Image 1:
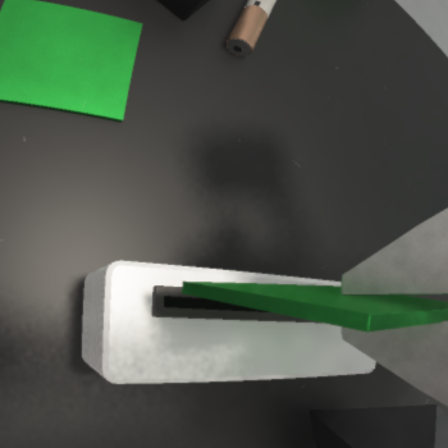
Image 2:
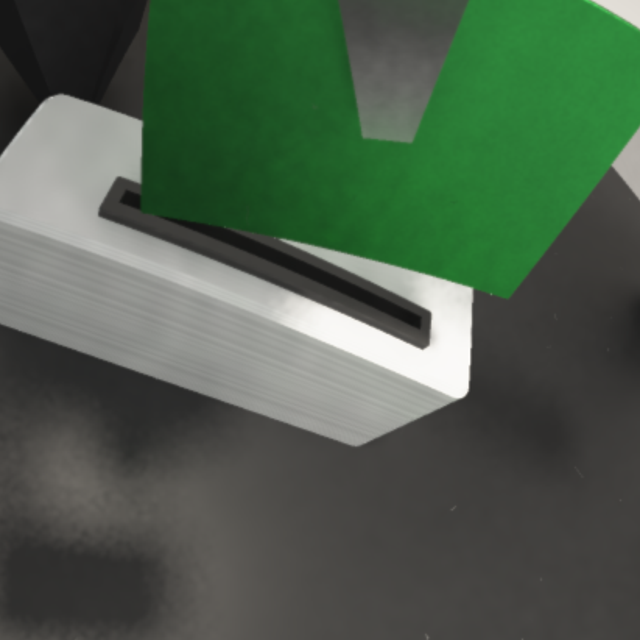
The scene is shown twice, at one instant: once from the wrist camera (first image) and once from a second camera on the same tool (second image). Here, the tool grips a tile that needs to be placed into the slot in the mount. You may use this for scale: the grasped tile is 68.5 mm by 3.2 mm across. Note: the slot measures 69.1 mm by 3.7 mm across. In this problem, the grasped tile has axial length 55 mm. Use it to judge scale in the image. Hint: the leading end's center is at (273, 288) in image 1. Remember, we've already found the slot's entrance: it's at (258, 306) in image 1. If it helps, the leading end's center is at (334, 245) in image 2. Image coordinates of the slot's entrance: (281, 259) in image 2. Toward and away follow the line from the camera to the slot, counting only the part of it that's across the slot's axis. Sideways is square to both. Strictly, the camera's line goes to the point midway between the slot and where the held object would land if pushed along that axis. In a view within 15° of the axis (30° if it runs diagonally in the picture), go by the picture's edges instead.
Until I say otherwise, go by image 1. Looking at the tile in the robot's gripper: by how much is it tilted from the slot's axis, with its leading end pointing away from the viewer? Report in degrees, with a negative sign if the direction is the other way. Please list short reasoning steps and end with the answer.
Leading end at (273, 288)
50 mm back along its center line: (422, 312)
If it were straight, that would be at (397, 281)
The difference has a component of 30.6 px away from the viewer
At about 2.68 px/mm, that's 30.6 / 2.68 = 11.4 mm
Its tail end leans asin(11.4 / 50) = 13° that way, so its leading end points toward the viewer
Final answer: -13
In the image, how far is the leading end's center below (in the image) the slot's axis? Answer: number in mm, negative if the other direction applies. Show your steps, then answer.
Leading end at (273, 288), slot at (258, 306)
Gap along the axis ≈ 16.0 mm
Pushed straight in, it lands at (247, 290)
Its miss has a component of 16.6 px toward the top of the picture
Scale that way ≈ 2.9 px/mm
Offset = 16.6 / 2.9 = 5.7 mm
Final answer: -5.7
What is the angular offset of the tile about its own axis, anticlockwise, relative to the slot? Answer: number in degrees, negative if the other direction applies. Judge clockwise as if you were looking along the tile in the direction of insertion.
3
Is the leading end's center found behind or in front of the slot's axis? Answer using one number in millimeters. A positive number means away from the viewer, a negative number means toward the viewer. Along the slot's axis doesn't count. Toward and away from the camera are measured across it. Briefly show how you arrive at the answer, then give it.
Image 1: leading end at (273, 288), slot at (258, 306)
Image 2: leading end at (334, 245), slot at (281, 259)
Let g be the gap along the axis, d the offset away from image 1's camera, and s the offset downward in image 1
s ≈ -5.7 mm
In image 1 it looks 4.5 mm out along the axis: 0.52 g + 0.86 d + 0.03 s = 4.5
In image 2 it looks 7.5 mm out along the axis: 0.65 g - 0.28 d + 0.71 s = 7.5
Solving: g = 15.9 mm, d = -4.2 mm
Final answer: -4.2
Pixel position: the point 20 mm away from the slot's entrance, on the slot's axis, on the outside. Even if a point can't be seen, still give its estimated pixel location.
(292, 306)
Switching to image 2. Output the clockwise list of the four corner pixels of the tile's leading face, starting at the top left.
(146, 202), (505, 288), (507, 299), (140, 213)
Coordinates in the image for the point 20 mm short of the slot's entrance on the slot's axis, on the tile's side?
(326, 200)
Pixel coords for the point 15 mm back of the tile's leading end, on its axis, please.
(359, 179)
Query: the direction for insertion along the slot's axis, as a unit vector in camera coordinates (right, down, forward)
[-0.46, 0.25, 0.85]
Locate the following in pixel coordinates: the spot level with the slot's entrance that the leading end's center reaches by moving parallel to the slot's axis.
(297, 288)
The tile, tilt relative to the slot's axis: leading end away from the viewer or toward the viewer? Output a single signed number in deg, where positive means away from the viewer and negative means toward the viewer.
-3
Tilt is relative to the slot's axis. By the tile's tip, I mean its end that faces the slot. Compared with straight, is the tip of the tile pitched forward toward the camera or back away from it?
The tip is pitched forward toward the camera.
